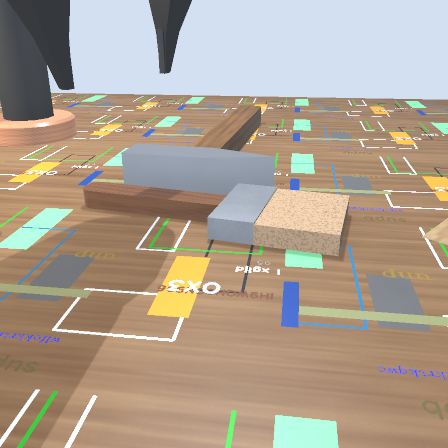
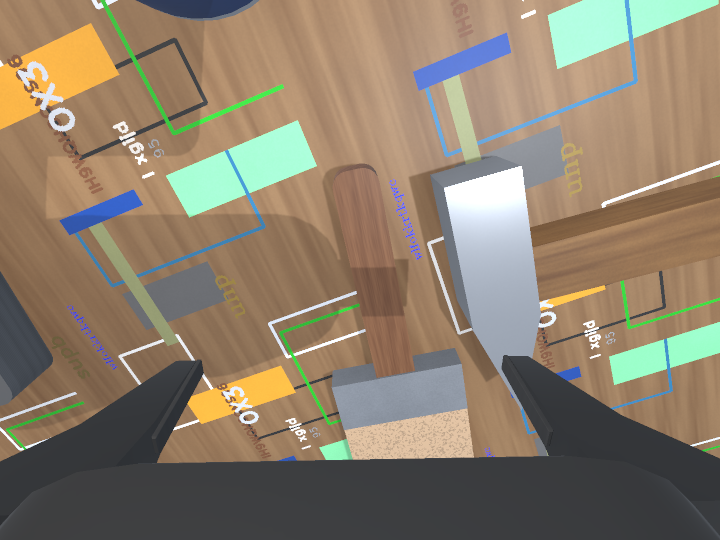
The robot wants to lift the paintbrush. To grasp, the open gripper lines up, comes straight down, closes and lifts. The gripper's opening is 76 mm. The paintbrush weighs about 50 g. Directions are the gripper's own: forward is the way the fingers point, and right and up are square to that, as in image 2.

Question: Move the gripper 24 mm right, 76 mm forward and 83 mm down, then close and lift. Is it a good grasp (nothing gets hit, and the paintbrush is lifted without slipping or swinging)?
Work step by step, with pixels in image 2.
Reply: Open fingertips: (326, 412) and (477, 409)
Their height above the table: 4 mm
Way in: clear.
The fingers overlap it by 9 mm from their tips.
Width at the pads: 61 mm
Once gripped, the pads press on it about 10° from head-on.
Weight: about 50 g
Center of mass: (397, 380), 21 mm horizontally from the middle of where it's gripped
The pads can hold that.
Answer: Yes.

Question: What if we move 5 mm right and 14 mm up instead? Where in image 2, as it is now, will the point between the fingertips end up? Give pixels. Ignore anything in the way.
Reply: (375, 316)

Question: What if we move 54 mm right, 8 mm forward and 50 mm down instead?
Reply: (522, 475)
